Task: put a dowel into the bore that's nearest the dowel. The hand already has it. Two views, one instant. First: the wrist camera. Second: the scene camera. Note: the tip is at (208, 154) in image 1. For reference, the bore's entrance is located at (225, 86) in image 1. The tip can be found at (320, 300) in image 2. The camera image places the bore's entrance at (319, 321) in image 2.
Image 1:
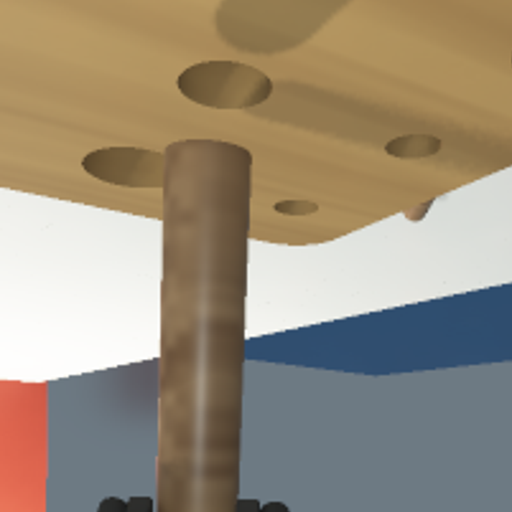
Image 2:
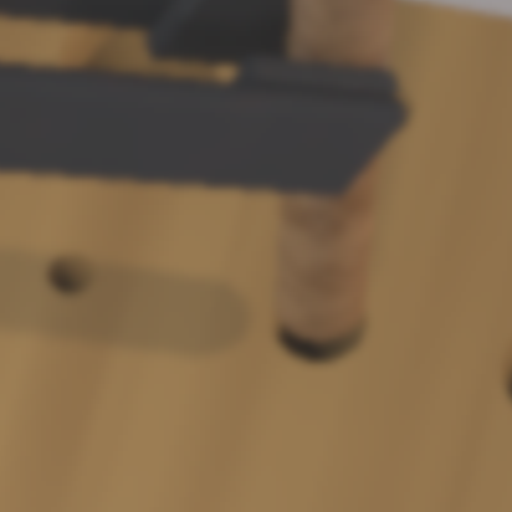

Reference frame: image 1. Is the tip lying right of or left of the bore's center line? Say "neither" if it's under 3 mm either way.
neither
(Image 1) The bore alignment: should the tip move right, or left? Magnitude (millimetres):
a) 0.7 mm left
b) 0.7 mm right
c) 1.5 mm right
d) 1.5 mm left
c
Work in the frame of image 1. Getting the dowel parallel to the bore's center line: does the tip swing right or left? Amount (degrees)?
Left, 1°
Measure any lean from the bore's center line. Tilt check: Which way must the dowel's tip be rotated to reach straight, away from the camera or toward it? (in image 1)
The tip must be rotated 5° away from the camera.
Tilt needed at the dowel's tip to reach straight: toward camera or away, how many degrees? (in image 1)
Away, 5°
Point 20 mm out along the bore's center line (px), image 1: (220, 293)
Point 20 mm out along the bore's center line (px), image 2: (308, 214)
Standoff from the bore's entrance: 6.6 mm
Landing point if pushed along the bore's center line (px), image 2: (323, 334)
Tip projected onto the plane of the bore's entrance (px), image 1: (209, 85)
